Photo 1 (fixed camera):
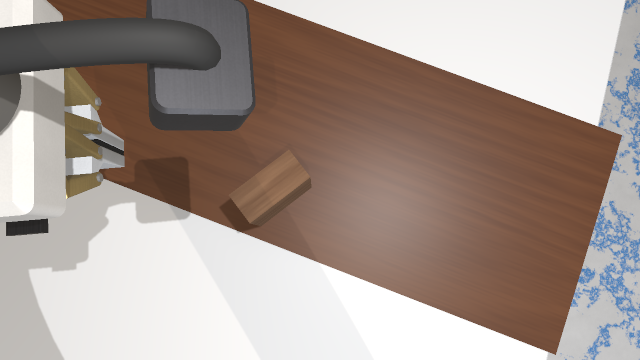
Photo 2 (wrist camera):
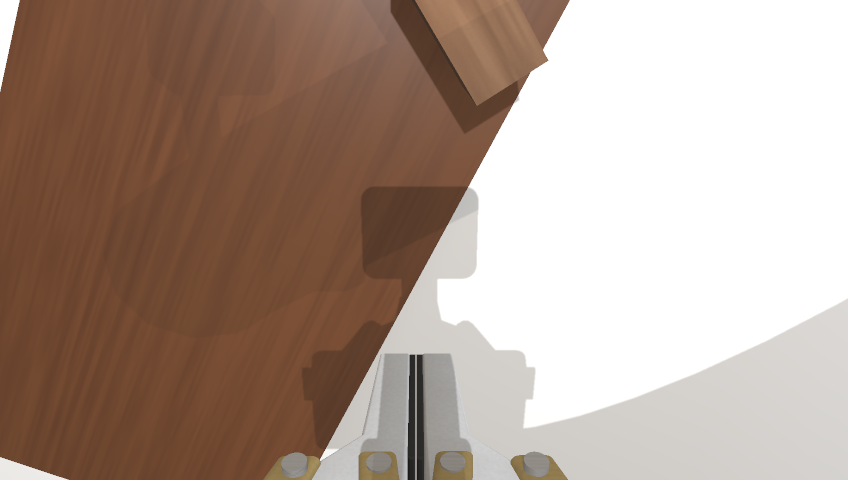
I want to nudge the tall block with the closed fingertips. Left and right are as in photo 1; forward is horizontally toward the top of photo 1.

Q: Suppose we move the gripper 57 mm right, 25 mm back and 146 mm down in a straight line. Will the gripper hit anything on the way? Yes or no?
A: Yes
